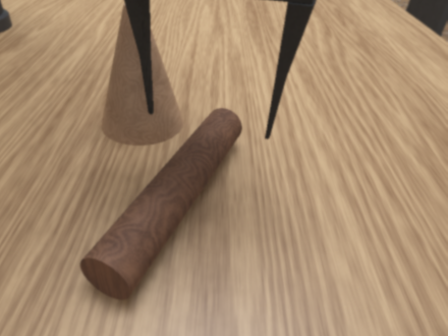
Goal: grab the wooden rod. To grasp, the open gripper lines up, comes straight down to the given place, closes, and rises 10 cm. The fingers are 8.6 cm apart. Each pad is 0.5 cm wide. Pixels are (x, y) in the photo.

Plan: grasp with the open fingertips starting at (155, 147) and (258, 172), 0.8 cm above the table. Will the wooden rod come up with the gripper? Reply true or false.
true
